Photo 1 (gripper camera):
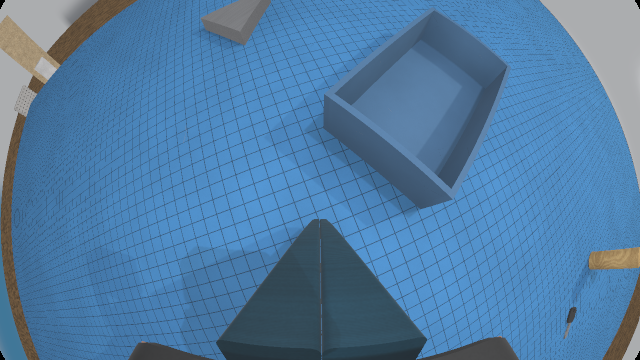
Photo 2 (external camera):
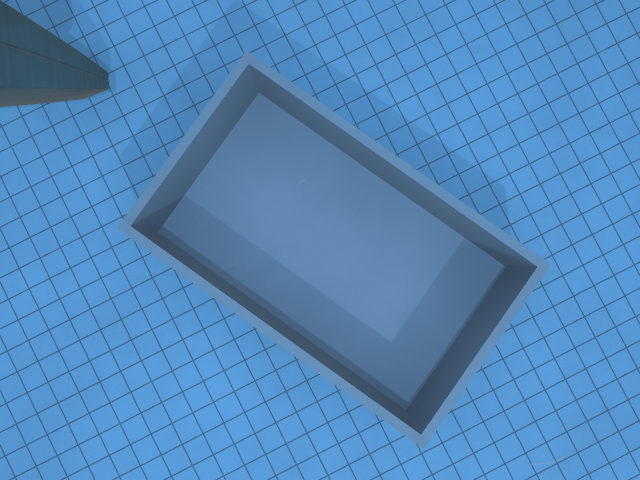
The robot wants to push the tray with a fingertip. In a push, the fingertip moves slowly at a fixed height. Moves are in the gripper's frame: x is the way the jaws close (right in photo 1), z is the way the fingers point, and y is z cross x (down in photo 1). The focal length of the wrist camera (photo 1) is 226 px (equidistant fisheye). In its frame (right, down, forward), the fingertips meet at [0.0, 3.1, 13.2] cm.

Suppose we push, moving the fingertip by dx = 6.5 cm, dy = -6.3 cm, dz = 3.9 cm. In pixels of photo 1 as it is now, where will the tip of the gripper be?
[408, 121]

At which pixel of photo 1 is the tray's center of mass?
[431, 93]

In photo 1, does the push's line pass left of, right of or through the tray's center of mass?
Through it

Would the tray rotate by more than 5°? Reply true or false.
false

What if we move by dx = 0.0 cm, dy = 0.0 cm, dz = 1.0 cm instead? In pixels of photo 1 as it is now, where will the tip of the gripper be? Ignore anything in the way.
[319, 223]

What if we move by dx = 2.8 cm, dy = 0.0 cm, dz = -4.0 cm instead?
[382, 274]
